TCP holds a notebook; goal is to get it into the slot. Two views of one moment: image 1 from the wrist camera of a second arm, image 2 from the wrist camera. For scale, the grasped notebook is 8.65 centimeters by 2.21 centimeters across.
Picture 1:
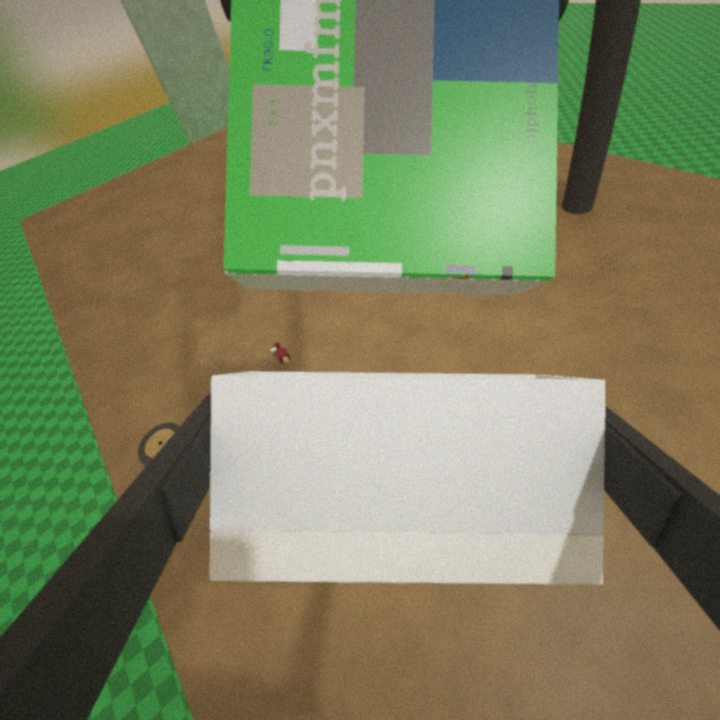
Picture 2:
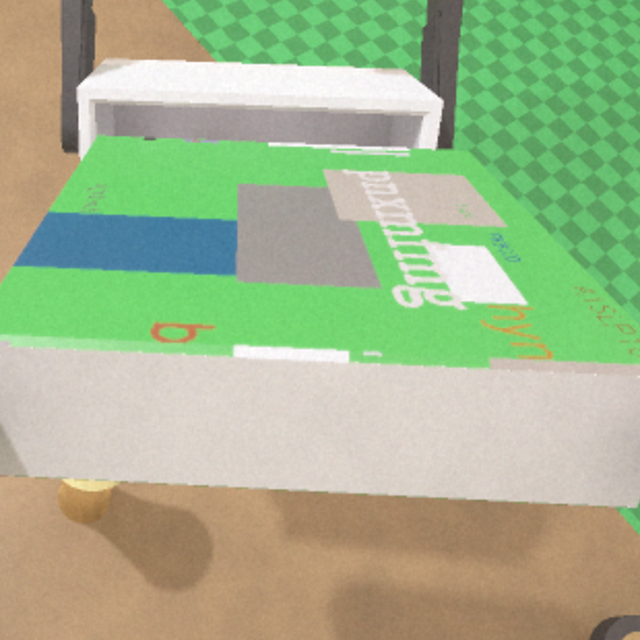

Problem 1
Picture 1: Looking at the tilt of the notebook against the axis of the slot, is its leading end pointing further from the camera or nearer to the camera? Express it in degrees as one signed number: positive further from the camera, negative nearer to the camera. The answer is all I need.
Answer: -1
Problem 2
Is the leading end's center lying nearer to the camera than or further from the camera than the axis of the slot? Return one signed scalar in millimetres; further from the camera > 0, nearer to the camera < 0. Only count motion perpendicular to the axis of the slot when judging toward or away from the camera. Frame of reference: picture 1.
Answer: 0.5
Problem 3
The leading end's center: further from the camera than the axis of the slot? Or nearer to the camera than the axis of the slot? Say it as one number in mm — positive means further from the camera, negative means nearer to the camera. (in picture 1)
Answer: 0.5
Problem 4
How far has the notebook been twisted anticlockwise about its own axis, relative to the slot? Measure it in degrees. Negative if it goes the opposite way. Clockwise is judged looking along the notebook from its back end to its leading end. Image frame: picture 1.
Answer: 0
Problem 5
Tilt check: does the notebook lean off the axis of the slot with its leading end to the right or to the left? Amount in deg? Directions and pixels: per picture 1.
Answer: Left, 1°
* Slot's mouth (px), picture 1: (401, 375)
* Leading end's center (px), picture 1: (386, 285)
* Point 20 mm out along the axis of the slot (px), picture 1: (402, 306)
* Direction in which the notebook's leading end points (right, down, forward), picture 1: [-0.02, 1.00, -0.02]
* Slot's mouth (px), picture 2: (256, 153)
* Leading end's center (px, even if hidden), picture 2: (278, 186)
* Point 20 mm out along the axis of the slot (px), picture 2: (258, 174)
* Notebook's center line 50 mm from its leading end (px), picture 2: (291, 275)
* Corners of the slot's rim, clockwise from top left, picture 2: (94, 104), (424, 116), (412, 200), (96, 188)
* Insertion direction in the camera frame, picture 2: [0.03, -0.41, 0.91]
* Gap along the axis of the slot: 26.0 mm
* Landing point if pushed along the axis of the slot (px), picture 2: (272, 157)
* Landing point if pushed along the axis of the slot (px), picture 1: (385, 374)
